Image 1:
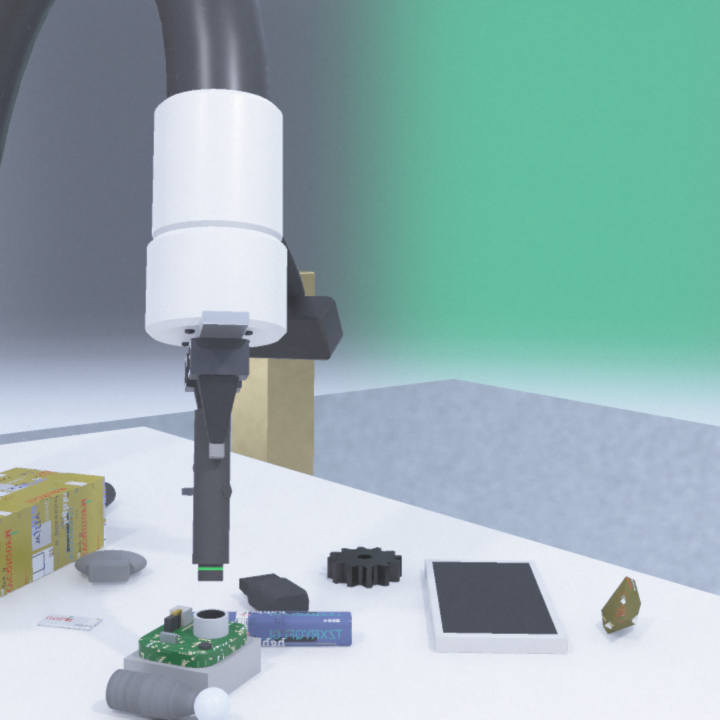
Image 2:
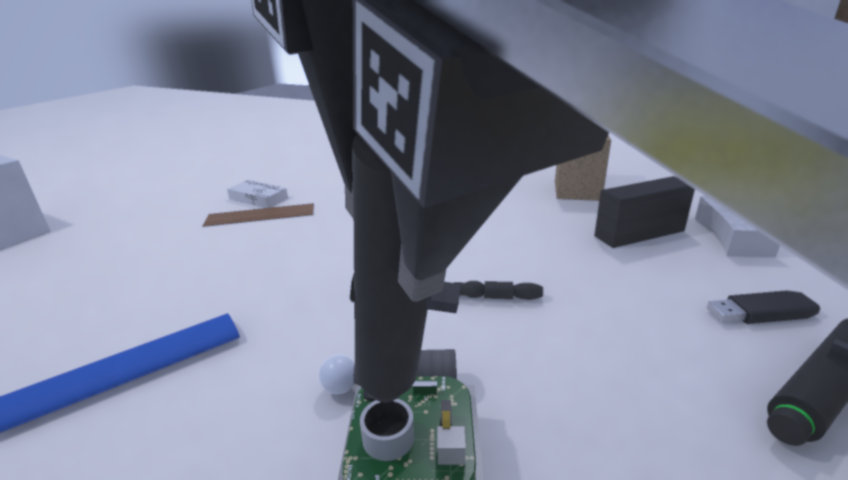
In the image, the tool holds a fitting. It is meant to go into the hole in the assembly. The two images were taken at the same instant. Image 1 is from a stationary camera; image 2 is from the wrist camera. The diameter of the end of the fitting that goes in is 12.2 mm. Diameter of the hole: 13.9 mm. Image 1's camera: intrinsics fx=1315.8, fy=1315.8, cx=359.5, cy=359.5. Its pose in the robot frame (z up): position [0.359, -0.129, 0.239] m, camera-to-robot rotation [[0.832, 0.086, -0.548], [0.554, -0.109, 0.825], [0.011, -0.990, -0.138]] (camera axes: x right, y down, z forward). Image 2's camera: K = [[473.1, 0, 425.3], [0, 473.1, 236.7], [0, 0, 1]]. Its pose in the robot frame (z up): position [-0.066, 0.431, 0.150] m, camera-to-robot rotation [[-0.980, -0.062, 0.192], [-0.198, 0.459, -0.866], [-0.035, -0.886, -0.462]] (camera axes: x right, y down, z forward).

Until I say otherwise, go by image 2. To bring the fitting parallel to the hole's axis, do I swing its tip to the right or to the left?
right
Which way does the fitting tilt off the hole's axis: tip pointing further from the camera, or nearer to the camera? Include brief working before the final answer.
If it were straight, the fitting would be seen about 46° from end-on
It's seen about 29° from end-on
Its upper end leans 46 - 29 = 17° nearer to the camera, so its tip points further from the camera
=> further
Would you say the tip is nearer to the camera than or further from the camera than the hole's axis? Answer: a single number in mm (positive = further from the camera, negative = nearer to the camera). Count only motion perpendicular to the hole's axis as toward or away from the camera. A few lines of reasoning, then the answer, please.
Image 2: tip at (385, 383), hole at (386, 417)
Image 1: tip at (210, 581), hole at (210, 614)
Let g be the gap along the axis, d the offset away from image 2's camera, and s the offset to the right in image 2
s ≈ 0.7 mm
In image 2 it looks 9.3 mm out along the axis: 0.67 g + 0.74 d = 9.3
In image 1 it looks 15.3 mm out along the axis: 0.95 g - 0.3 d + 0.11 s = 15.3
Solving: g = 15.5 mm, d = -1.5 mm
=> -1.5
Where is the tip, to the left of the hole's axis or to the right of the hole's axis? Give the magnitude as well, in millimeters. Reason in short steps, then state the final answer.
Tip at (385, 383), hole at (386, 417)
Gap along the axis ≈ 15.6 mm
Pushed straight in, it lands at (389, 421)
Its miss has a component of 2.2 px to the right
Scale that way ≈ 3.26 px/mm
Offset = 2.2 / 3.26 = 0.7 mm
=> 0.7 mm right
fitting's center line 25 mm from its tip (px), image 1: (211, 528)
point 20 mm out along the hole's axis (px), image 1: (210, 573)
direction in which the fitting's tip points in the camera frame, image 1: [0.01, 0.99, -0.17]
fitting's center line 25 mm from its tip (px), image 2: (389, 333)
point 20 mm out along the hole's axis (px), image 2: (381, 369)
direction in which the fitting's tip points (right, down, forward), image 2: [-0.10, 0.72, 0.69]
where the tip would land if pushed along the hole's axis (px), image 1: (210, 613)
